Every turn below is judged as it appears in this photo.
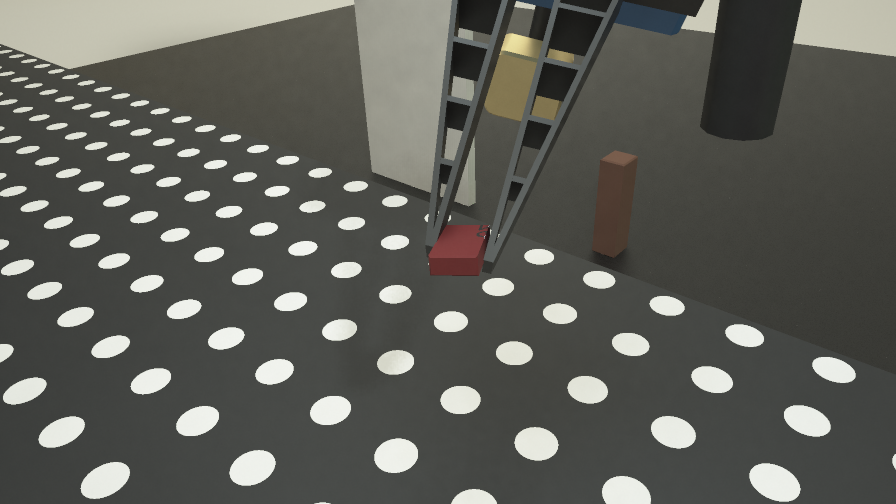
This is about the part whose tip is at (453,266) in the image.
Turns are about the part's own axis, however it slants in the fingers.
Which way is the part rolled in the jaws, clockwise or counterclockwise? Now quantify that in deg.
16° counterclockwise
